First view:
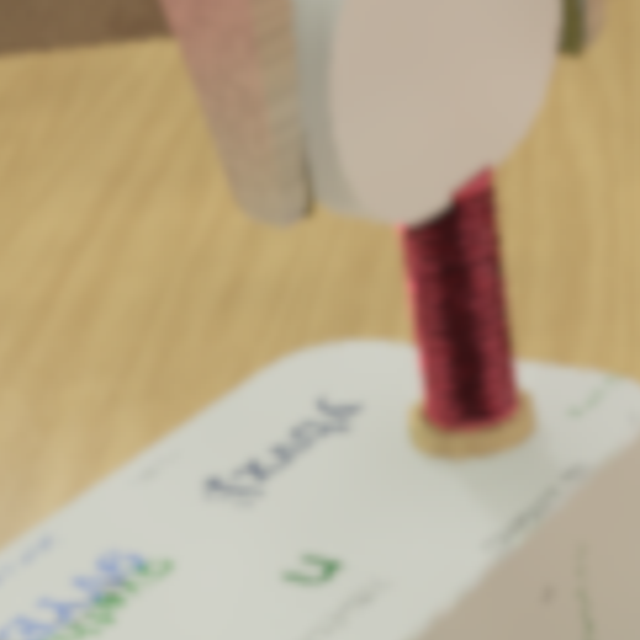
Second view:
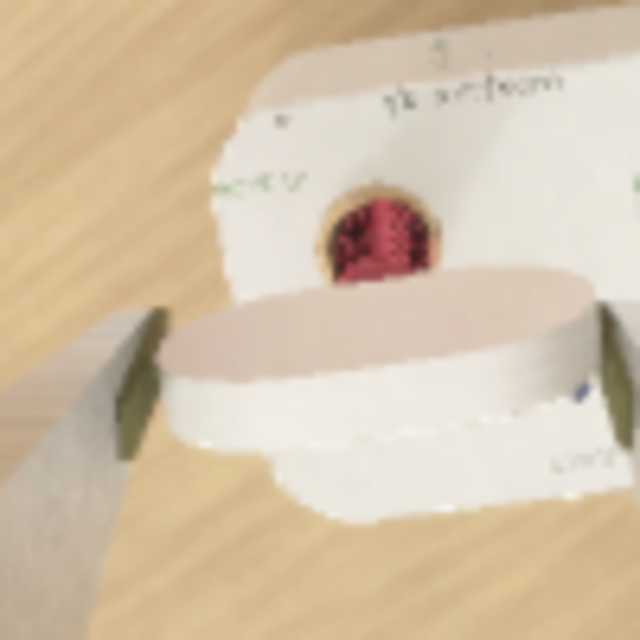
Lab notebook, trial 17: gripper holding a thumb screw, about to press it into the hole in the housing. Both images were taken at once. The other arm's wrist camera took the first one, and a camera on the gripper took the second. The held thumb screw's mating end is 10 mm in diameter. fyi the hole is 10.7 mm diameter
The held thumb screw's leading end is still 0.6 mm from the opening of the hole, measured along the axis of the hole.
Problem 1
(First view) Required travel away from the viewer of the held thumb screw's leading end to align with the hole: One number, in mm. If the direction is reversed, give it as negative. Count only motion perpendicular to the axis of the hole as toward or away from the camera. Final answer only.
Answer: 1
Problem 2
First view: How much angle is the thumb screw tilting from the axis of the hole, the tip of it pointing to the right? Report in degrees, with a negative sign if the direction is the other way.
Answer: 0
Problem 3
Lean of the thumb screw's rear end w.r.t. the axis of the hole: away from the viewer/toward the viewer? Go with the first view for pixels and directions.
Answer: toward
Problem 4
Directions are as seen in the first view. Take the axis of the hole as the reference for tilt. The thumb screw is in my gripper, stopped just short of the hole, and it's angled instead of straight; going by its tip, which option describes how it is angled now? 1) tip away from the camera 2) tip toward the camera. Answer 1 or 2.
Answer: 1
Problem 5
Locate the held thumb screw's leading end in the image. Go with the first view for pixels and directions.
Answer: (472, 408)
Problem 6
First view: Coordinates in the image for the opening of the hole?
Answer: (470, 408)
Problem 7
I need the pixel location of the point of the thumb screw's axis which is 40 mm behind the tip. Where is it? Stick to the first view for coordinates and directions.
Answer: (423, 22)
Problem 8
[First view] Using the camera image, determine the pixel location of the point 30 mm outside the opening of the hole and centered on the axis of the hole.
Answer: (430, 119)
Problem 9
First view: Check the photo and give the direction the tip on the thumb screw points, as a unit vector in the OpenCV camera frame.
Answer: [0.10, 0.80, 0.59]
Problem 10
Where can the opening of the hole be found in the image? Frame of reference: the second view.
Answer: (378, 251)
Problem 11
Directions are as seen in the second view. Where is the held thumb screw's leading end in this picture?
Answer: (385, 243)
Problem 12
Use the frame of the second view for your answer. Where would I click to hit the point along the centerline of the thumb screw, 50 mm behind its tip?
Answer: (376, 399)
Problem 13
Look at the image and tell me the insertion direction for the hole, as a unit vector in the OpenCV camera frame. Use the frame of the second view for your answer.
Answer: [-0.02, -0.29, 0.96]
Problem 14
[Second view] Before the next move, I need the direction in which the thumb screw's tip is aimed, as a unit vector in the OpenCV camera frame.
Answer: [-0.08, -0.22, 0.97]
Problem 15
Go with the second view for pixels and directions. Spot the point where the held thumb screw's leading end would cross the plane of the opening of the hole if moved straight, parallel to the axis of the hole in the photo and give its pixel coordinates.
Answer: (385, 241)
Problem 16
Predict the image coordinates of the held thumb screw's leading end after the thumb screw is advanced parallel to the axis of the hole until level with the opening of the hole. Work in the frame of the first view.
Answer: (473, 413)
